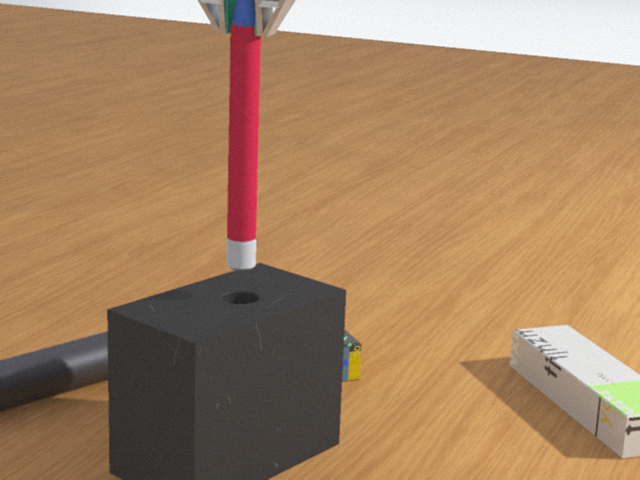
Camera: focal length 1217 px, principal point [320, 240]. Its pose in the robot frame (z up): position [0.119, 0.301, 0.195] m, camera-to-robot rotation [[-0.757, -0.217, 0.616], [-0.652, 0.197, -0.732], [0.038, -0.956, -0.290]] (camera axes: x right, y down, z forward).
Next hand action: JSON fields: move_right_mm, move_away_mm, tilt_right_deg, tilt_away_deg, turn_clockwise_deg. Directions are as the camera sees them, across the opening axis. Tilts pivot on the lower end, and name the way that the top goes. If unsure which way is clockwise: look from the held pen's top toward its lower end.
{"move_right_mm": 0.0, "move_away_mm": 0.0, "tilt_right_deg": 0, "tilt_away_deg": 0, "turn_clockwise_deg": 0}

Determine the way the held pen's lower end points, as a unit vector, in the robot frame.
[0.00, 0.00, -1.00]

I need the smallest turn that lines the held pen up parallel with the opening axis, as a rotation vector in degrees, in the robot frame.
[0, 0, 0]

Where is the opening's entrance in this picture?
[240, 297]

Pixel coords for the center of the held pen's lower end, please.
[240, 267]

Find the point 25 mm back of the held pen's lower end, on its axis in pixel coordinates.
[242, 195]

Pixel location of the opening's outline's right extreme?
[258, 297]

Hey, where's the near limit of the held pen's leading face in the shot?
[240, 270]

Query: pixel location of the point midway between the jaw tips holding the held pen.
[245, 33]

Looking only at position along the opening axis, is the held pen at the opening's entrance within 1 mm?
no

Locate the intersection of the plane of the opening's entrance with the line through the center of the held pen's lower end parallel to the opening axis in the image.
[240, 297]
